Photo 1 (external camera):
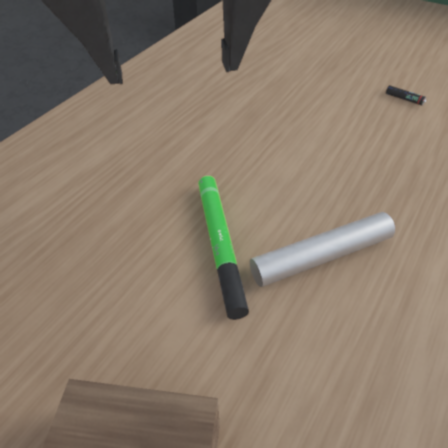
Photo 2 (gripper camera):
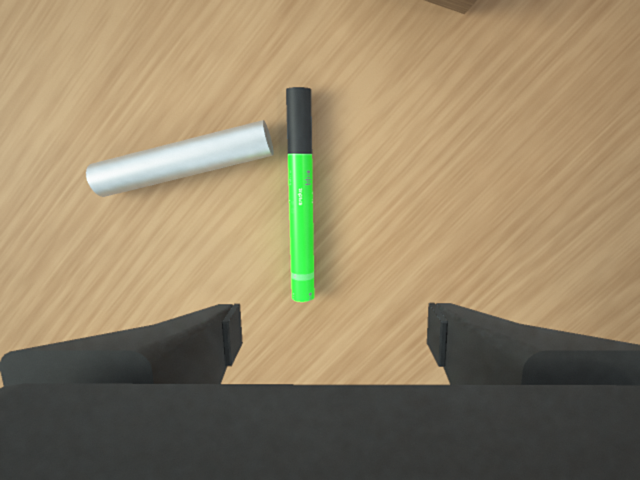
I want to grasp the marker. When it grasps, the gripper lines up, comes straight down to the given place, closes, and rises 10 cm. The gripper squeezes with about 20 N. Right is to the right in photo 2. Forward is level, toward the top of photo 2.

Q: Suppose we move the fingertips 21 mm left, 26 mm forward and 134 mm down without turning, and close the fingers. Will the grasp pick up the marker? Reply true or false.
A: true

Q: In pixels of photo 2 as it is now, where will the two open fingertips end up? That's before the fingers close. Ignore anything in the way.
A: (256, 202) and (349, 200)

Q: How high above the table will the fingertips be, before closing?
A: 8 mm

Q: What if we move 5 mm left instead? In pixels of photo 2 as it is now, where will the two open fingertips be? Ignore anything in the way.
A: (227, 323) and (412, 322)

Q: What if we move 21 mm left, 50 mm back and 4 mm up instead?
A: (187, 455) and (361, 457)

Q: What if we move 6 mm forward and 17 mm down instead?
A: (251, 288) and (416, 288)

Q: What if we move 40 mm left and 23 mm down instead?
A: (157, 298) and (312, 297)
